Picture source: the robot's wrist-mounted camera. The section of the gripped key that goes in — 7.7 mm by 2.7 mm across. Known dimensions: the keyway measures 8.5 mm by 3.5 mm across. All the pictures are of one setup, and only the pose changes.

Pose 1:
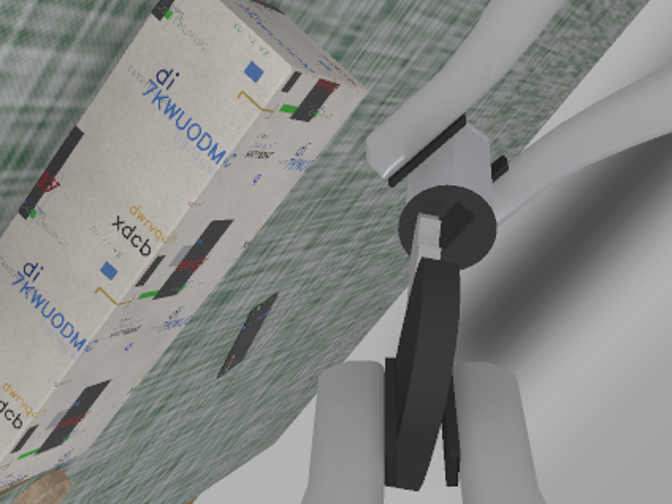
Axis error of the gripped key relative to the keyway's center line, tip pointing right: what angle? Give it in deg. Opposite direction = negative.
0

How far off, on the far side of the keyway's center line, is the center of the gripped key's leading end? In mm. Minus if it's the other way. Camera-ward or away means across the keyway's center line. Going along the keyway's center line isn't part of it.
-2.3

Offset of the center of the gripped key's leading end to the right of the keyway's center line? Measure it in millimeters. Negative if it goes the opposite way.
-2.9

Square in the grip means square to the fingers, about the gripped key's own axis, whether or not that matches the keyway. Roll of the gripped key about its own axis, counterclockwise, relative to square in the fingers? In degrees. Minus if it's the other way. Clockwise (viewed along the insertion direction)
-10

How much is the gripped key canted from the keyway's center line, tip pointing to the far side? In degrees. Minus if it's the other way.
0
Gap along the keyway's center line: 2.1 mm

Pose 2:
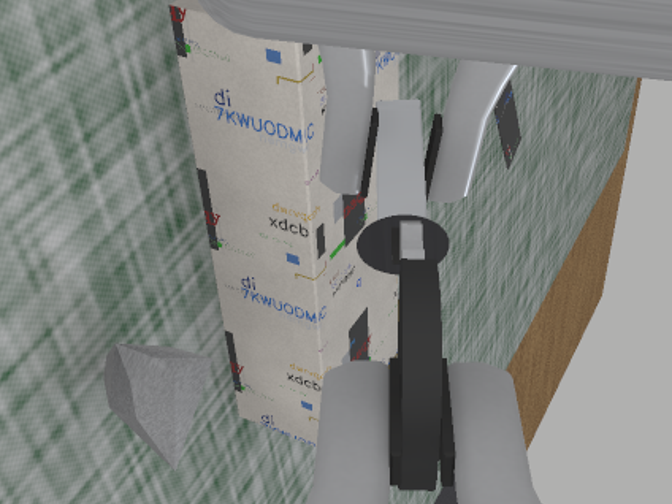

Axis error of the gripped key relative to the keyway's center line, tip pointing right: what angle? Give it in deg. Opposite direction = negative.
0

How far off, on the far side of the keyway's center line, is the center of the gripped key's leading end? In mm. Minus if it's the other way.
-9.3

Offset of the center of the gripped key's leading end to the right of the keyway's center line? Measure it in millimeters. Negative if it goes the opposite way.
1.1

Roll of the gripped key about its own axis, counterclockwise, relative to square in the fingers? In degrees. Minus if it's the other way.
0

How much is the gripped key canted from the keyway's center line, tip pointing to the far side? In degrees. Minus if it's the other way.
21
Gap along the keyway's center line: 4.7 mm

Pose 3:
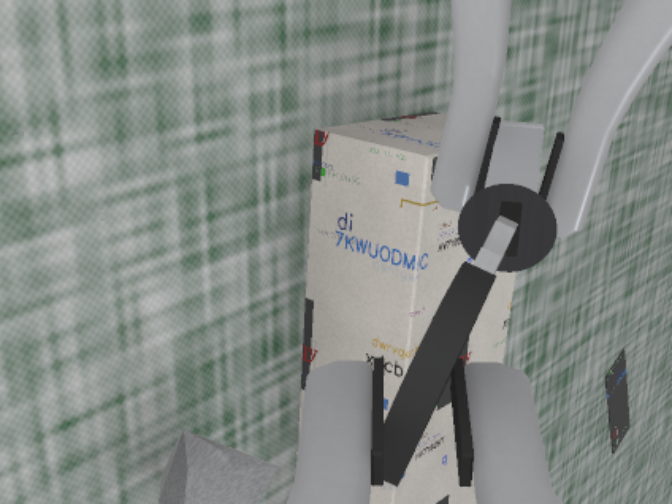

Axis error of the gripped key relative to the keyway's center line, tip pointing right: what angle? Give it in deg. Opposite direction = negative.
9

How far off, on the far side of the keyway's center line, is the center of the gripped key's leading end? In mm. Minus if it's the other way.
-2.4

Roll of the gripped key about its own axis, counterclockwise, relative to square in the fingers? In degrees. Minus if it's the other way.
-16

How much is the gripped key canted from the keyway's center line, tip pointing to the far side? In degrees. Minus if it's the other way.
-3
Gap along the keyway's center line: 3.8 mm
